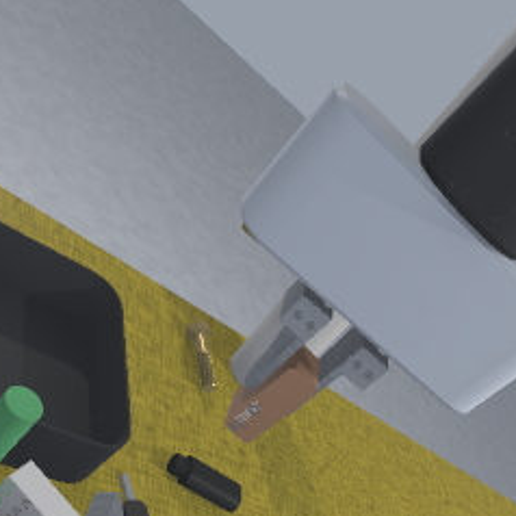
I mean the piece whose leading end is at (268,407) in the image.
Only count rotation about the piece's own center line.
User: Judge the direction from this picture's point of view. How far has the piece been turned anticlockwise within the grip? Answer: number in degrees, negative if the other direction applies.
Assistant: -4.1
